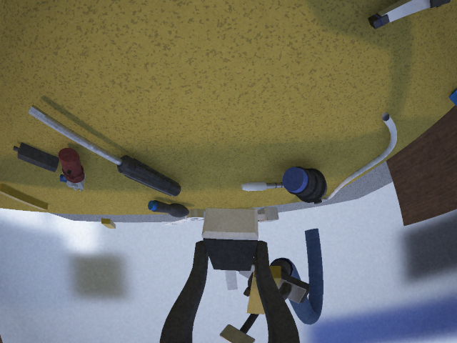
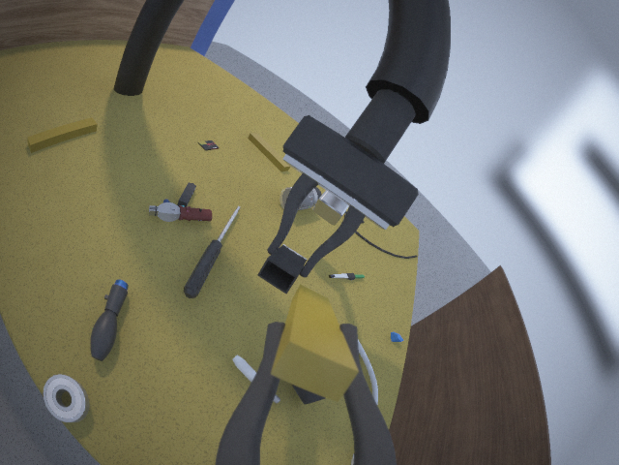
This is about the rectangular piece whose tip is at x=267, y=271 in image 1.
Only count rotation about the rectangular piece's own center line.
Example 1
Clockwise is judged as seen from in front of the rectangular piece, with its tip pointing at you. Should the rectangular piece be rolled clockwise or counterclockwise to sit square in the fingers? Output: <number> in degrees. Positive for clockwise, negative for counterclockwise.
26
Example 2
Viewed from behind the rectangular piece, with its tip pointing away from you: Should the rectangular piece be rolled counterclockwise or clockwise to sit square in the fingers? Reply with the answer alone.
Counterclockwise
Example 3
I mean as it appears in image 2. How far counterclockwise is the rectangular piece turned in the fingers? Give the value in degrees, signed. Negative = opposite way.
-26
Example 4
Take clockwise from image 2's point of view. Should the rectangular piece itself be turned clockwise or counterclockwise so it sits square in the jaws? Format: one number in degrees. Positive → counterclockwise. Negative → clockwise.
26
